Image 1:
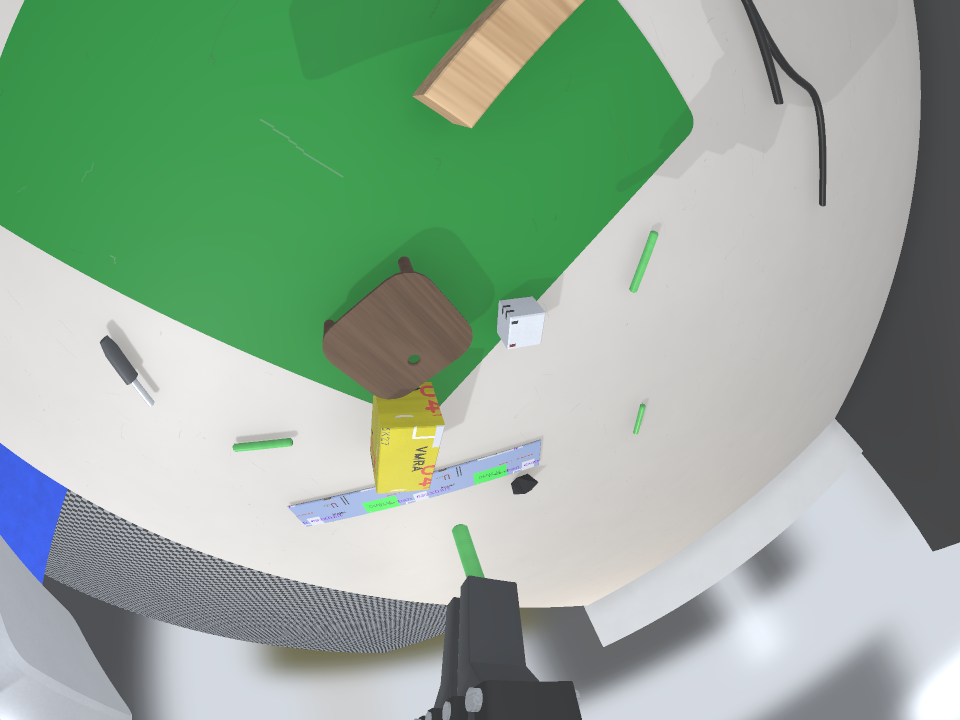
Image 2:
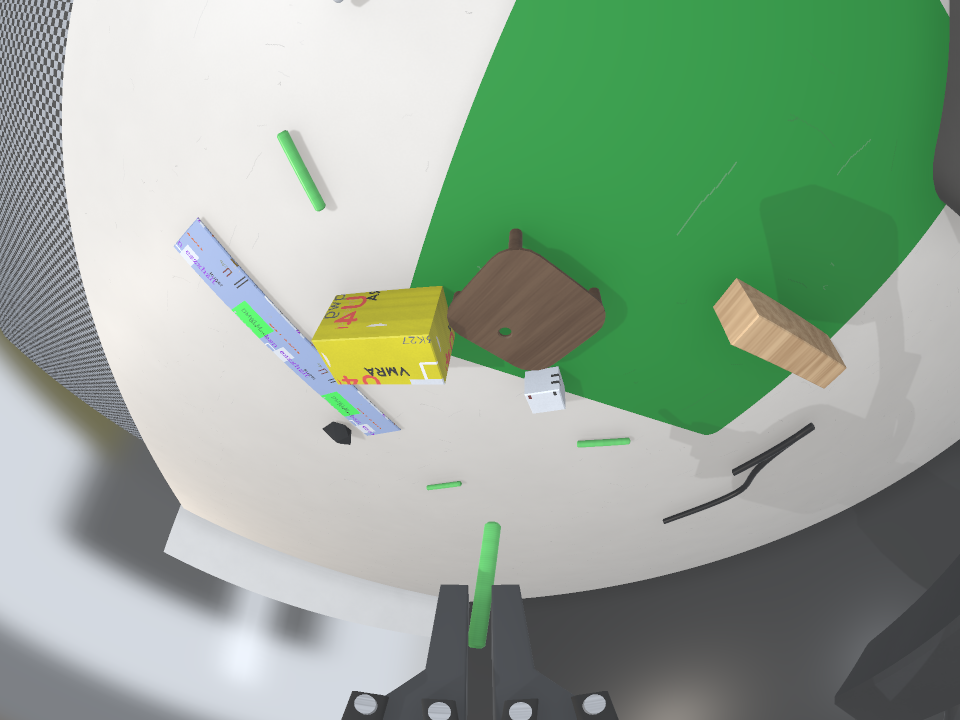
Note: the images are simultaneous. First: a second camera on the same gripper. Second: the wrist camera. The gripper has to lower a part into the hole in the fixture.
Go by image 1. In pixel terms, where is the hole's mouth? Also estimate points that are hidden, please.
[414, 360]

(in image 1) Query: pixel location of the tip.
[458, 526]

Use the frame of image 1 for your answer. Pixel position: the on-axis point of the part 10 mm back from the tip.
[468, 557]

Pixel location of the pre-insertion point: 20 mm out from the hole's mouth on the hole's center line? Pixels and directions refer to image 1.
[423, 391]

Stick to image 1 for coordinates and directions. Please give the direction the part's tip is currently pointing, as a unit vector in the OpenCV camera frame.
[-0.30, -0.64, 0.71]

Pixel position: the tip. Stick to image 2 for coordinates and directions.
[493, 523]

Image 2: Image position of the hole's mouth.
[505, 333]

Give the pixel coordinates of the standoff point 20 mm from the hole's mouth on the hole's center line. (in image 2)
[502, 370]

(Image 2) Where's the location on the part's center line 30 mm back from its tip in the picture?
[478, 626]

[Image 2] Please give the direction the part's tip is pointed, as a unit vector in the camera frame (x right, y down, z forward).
[0.13, -0.74, 0.65]

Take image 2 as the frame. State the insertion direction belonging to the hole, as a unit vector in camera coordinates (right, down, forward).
[0.10, -0.74, 0.67]

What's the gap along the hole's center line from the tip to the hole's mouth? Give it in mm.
79 mm

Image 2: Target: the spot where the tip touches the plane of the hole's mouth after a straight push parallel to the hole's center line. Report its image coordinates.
[508, 328]

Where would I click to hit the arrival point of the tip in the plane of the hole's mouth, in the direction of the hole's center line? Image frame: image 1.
[409, 357]

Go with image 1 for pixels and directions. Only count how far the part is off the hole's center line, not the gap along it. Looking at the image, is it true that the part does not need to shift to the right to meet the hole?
No

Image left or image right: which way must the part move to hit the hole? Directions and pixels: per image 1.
Image right

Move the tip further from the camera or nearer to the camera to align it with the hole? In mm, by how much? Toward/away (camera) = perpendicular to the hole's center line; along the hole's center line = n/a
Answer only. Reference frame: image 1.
further, 2 mm

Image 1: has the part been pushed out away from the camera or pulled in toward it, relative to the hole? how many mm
pulled in toward the camera, 2 mm
